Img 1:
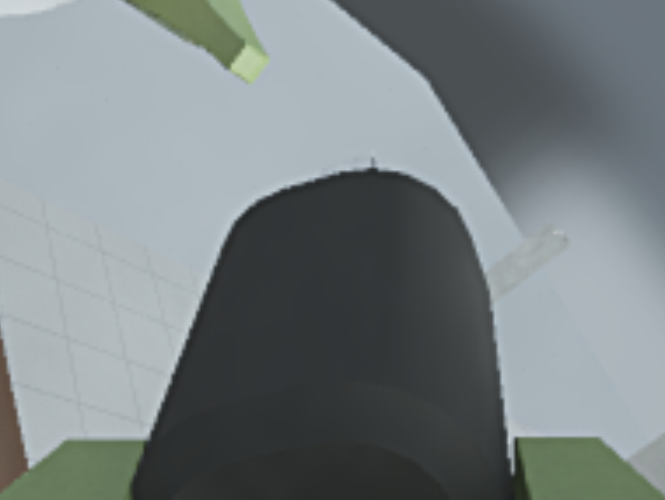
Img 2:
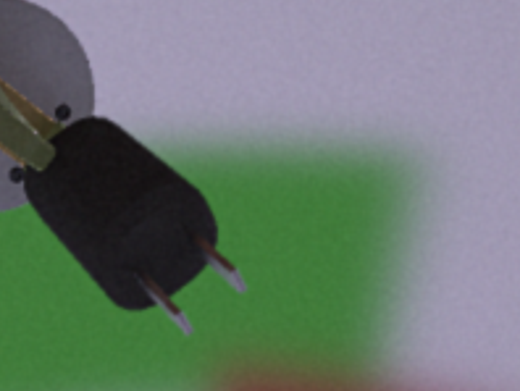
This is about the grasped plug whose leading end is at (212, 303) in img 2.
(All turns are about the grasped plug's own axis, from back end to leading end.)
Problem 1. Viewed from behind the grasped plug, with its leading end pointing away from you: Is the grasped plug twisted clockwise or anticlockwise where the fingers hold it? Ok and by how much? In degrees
anticlockwise, 17 degrees

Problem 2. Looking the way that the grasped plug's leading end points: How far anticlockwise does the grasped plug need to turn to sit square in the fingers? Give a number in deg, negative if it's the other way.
-17

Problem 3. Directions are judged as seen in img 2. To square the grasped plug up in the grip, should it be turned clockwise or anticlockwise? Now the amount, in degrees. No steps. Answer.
anticlockwise, 17 degrees

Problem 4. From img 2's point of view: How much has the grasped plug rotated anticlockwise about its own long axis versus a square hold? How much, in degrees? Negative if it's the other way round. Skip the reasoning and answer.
-17
